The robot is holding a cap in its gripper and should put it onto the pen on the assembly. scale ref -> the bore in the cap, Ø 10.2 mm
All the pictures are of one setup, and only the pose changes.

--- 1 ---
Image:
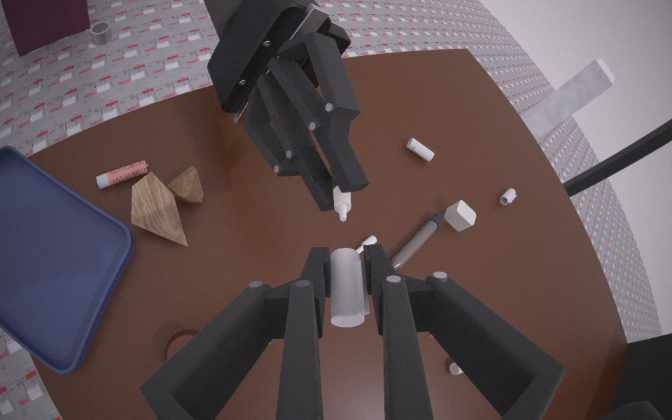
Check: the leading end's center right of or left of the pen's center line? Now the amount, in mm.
0.0 mm
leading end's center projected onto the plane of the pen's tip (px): (343, 219)

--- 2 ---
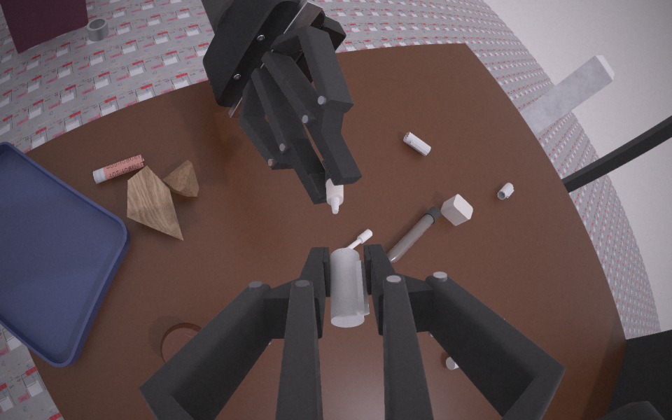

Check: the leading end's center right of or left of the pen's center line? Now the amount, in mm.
right, 3.7 mm
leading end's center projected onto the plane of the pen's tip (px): (342, 214)

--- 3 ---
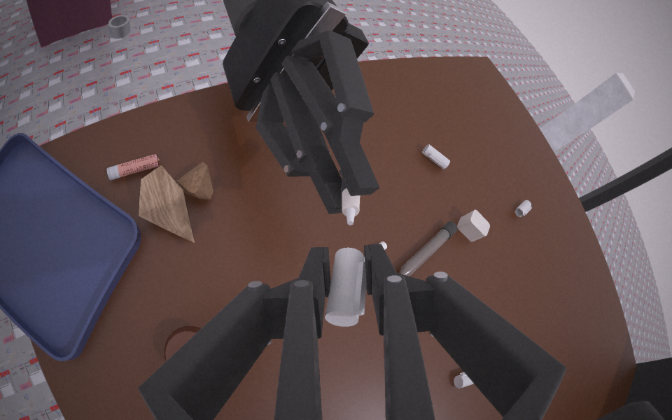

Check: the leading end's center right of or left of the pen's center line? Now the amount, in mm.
right, 0.1 mm
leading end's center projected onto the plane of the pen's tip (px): (350, 226)

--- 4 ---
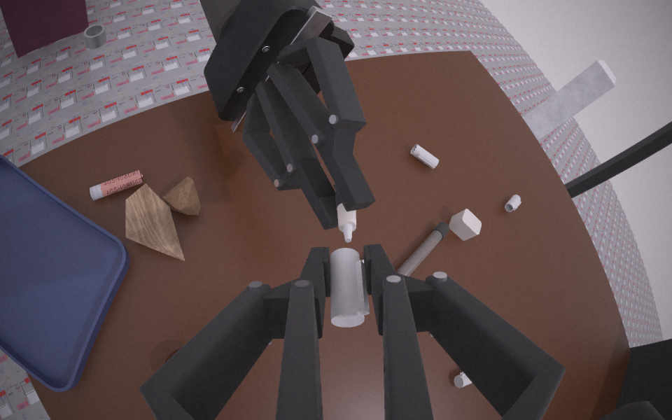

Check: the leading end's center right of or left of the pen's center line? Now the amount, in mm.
left, 1.9 mm
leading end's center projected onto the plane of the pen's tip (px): (344, 240)

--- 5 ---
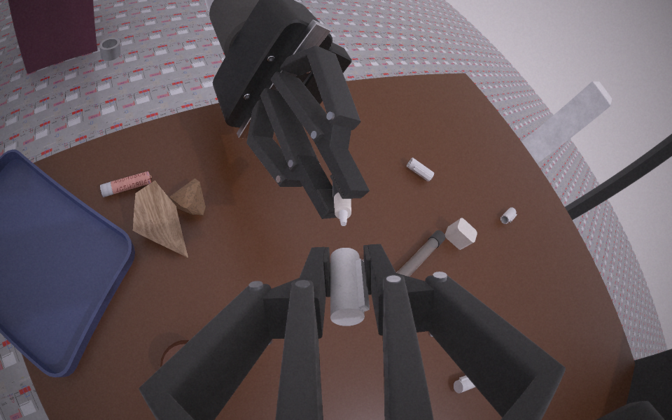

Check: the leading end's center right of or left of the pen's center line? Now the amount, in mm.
left, 0.1 mm
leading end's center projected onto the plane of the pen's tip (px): (343, 224)

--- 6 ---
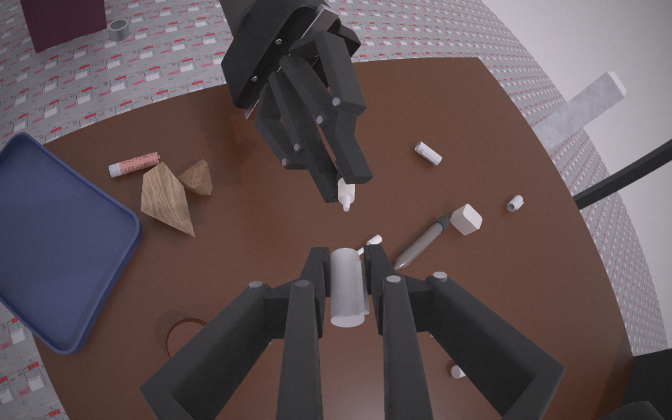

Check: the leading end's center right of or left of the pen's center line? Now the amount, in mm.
left, 0.5 mm
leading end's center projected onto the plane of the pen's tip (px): (345, 211)
